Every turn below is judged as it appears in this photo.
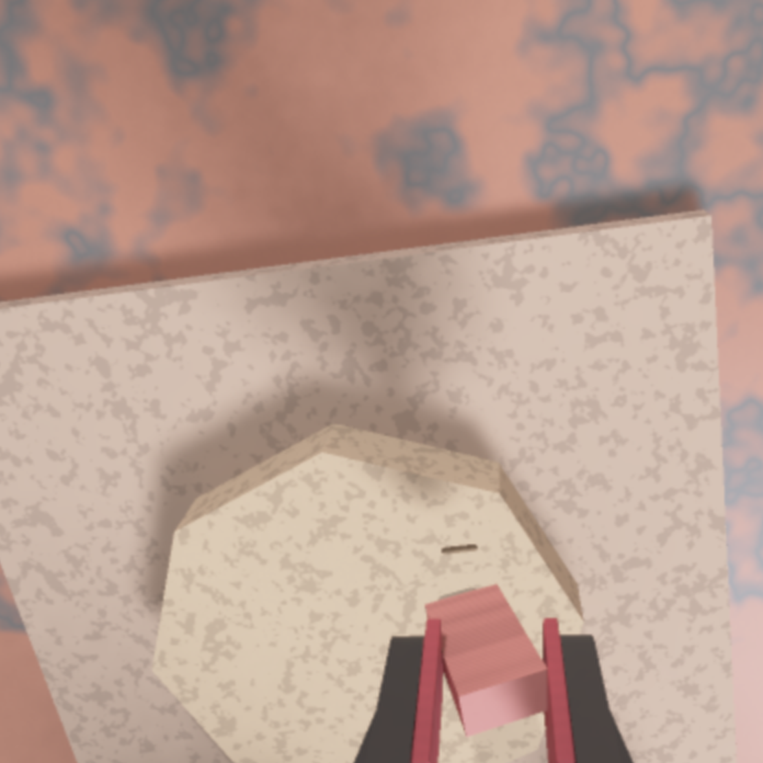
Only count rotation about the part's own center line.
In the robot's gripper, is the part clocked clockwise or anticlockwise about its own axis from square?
anticlockwise
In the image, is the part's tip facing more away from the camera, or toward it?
away
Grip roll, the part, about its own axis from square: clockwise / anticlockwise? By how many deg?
anticlockwise, 9 deg
